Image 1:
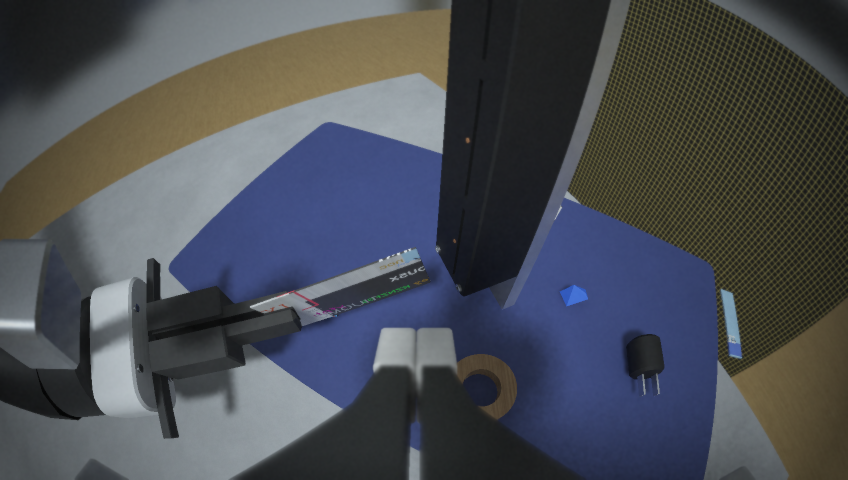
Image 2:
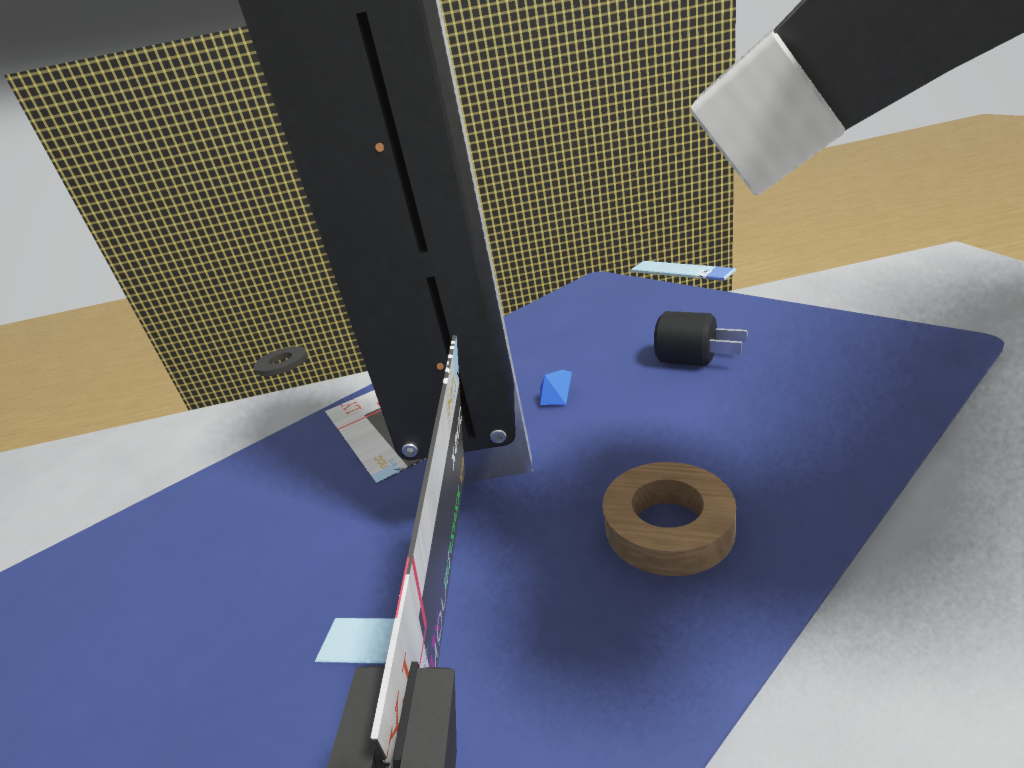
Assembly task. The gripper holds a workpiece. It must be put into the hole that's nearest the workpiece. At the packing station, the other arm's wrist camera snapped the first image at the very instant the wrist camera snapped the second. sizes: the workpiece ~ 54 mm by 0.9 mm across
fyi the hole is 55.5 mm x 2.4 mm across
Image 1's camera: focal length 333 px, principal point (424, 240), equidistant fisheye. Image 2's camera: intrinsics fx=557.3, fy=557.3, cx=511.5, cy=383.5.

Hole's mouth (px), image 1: (458, 246)
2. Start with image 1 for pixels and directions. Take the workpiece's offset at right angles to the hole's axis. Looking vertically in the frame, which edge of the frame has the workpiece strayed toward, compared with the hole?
The bottom edge
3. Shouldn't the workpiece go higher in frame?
Yes
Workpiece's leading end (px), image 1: (424, 267)
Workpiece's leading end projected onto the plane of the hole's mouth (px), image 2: (463, 377)
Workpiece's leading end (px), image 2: (459, 411)
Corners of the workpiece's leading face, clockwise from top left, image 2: (453, 339), (456, 339), (464, 469), (461, 469)
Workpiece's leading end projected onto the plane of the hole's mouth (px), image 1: (458, 255)
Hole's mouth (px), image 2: (453, 364)
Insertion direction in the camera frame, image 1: [0.93, -0.28, 0.25]
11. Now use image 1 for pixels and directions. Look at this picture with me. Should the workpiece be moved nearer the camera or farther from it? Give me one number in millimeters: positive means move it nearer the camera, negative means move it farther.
+3 mm
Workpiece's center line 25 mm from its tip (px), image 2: (447, 485)
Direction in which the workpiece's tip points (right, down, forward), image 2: [0.05, -0.68, 0.73]
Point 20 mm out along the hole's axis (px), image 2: (447, 397)
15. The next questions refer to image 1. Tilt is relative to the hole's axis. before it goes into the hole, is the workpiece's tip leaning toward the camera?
yes
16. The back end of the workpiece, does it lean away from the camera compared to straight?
Yes
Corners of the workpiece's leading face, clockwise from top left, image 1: (416, 247), (430, 280), (430, 281), (416, 249)
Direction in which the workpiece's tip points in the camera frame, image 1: [0.94, -0.34, 0.01]
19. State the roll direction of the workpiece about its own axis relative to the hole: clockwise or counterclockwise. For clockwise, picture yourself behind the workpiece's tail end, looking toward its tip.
Clockwise
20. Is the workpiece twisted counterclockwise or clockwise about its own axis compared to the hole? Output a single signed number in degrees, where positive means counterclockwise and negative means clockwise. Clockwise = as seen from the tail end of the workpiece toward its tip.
-12
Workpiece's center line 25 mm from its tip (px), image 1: (378, 283)
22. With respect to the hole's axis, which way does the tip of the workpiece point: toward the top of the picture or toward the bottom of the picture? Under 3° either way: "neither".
neither
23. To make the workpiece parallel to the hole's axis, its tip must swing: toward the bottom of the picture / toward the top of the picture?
Down
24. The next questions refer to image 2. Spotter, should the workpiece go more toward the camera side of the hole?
Yes
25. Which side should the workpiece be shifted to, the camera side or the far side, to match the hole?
The camera side, 4 mm.
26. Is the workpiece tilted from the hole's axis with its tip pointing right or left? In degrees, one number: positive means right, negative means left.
1
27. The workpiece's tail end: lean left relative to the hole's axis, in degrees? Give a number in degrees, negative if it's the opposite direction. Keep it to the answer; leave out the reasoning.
1
